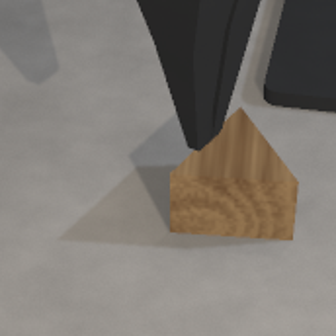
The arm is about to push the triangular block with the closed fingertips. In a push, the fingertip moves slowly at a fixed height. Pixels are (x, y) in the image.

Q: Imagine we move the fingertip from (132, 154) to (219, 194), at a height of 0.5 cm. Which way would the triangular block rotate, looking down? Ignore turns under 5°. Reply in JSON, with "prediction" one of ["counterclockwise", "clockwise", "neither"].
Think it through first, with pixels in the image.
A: In the image, it goes mostly right.
The center of mass is at (234, 182). Projected to the push's height, it's at (233, 202).
The push's line passes through the center of mass.
Pushing right, through the center of mass, slides it with almost no turn.
Answer: {"prediction": "neither"}
